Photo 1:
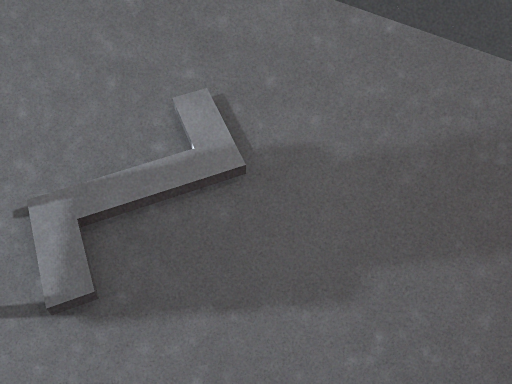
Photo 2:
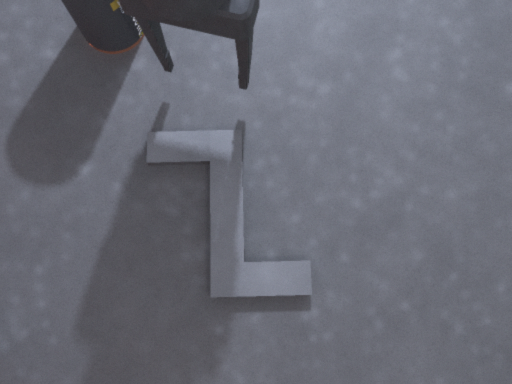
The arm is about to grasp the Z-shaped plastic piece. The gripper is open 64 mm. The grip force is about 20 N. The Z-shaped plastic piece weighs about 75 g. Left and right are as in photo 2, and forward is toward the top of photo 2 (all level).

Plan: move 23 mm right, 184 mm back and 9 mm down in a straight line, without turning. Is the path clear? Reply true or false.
true
